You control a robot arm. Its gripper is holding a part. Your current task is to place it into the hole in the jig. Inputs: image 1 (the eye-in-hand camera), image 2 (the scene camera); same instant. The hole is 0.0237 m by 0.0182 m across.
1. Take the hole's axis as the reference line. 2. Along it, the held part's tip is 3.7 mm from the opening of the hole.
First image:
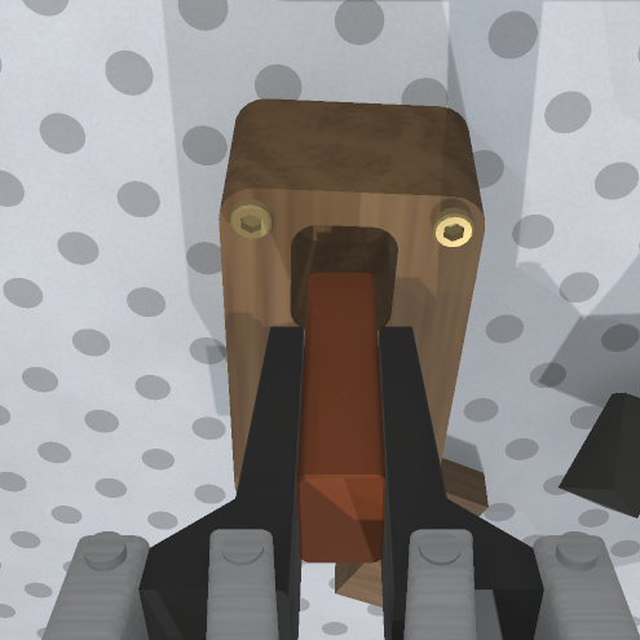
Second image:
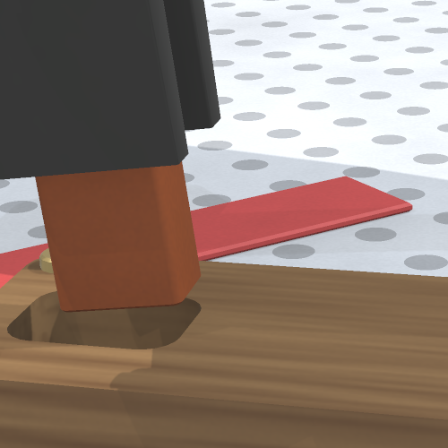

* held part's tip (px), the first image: (341, 313)
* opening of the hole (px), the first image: (342, 282)
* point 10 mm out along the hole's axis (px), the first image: (342, 319)
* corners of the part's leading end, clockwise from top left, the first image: (307, 271), (374, 271), (372, 352), (309, 352)
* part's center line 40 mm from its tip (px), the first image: (341, 470)
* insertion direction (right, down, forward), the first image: [0.01, -0.71, 0.70]
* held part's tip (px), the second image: (131, 294)
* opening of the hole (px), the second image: (105, 318)
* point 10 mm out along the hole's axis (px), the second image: (100, 247)
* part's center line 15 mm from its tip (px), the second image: (112, 185)
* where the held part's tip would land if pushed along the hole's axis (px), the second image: (133, 320)
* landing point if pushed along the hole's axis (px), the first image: (341, 299)
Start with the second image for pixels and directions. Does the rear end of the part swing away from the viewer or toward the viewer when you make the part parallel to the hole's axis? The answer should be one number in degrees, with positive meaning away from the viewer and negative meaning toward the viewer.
-3
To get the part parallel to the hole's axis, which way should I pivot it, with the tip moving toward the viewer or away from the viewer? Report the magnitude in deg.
away, 3 degrees
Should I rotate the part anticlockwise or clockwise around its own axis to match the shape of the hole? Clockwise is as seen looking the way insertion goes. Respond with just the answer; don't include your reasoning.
clockwise
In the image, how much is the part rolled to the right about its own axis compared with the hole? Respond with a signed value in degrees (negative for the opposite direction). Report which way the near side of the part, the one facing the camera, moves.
3
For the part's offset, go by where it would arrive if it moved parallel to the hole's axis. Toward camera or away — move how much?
1.5 mm away from the camera.
